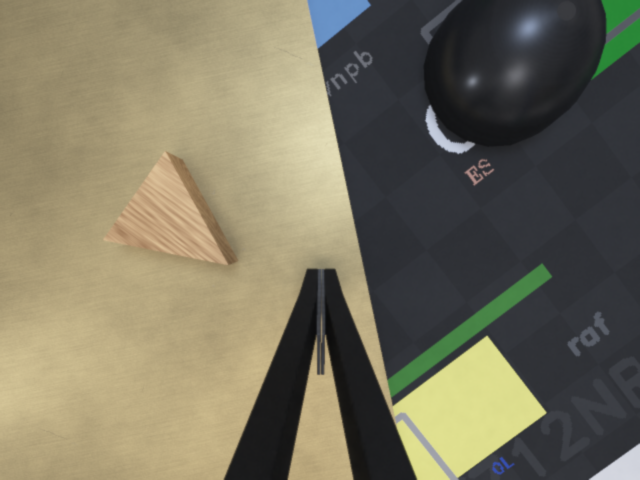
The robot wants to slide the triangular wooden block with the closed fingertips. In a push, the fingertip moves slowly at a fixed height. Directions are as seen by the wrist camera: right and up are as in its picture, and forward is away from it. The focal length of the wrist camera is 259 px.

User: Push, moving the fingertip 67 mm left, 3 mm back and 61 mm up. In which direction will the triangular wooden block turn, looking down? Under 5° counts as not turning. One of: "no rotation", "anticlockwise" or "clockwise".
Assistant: anticlockwise
